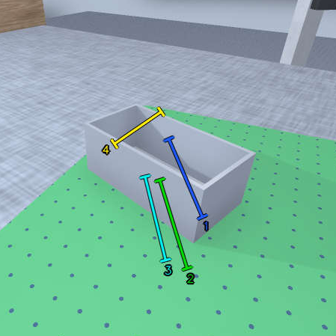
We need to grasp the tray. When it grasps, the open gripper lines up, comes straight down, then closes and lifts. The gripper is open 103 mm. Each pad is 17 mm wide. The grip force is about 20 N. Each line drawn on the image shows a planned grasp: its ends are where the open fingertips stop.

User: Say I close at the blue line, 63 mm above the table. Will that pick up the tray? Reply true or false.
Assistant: false
